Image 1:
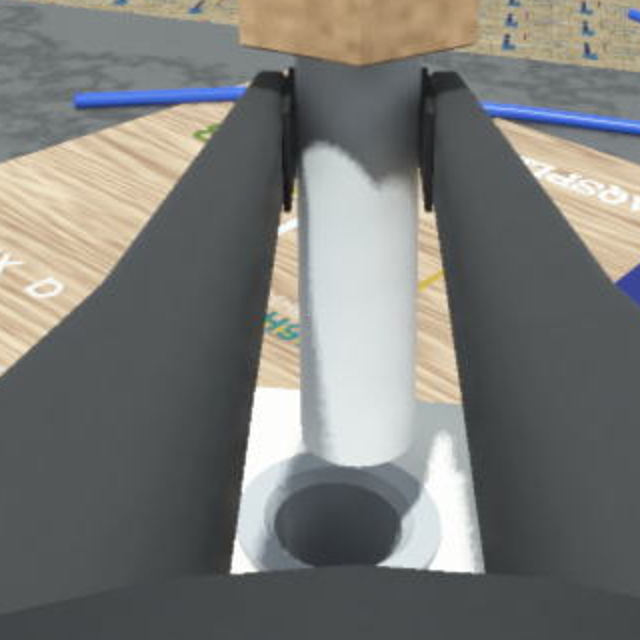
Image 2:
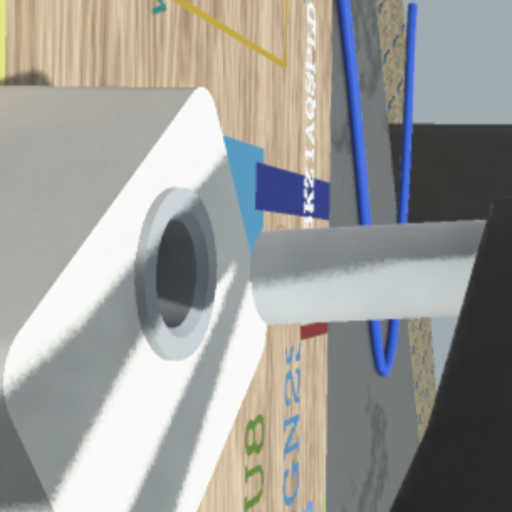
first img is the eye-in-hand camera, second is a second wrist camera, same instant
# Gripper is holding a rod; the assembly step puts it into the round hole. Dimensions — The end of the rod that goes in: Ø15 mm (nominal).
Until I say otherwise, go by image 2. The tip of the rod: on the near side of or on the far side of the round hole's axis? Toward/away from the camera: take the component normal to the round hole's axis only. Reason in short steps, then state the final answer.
Image 2: leading end at (268, 277), round hole at (184, 273)
Image 1: leading end at (357, 429), round hole at (339, 515)
Let g be the gap along the axis, d the offset away from image 2's camera, and s the offset downward in image 2
s ≈ 0.4 mm
In image 2 it looks 12.5 mm out along the axis: 0.92 g + 0.38 d = 12.5
In image 1 it looks 1.6 mm across the axis (right is positive): 0.61 d + 0.79 s = 1.6
Solving: g = 12.7 mm, d = 2.1 mm
=> far side
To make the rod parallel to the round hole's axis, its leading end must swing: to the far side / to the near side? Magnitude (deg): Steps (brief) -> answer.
Leading end at (268, 277)
20 mm back along its center line: (392, 271)
If it were straight, that would be at (393, 278)
The difference has a component of 1.1 px to the near side
At about 1.29 px/mm, that's 1.1 / 1.29 = 0.9 mm
Its rear end leans asin(0.9 / 20) = 3° that way, so its leading end points to the far side
=> 3° to the near side
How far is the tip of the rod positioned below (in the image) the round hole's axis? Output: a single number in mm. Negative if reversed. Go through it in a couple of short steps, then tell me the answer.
Leading end at (268, 277), round hole at (184, 273)
Gap along the axis ≈ 12.7 mm
Pushed straight in, it lands at (189, 276)
Its miss has a component of 2.8 px toward the bottom of the picture
Scale that way ≈ 6.31 px/mm
Offset = 2.8 / 6.31 = 0.4 mm
=> +0.4
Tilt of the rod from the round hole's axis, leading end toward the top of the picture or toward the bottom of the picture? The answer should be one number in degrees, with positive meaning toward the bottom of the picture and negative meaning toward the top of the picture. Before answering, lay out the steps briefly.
Leading end at (268, 277)
20 mm back along its center line: (392, 271)
If it were straight, that would be at (393, 278)
The difference has a component of 7.1 px toward the top of the picture
At about 6.28 px/mm, that's 7.1 / 6.28 = 1.1 mm
Its rear end leans asin(1.1 / 20) = 3° that way, so its leading end points toward the bottom of the picture
=> +3
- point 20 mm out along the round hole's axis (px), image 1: (349, 386)
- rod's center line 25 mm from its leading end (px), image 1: (357, 258)
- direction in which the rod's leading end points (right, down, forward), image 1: [0.00, 0.96, 0.29]
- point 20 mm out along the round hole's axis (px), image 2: (310, 275)
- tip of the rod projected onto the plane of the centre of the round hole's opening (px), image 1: (351, 510)
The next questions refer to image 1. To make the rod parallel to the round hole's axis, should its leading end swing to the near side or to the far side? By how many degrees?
0°
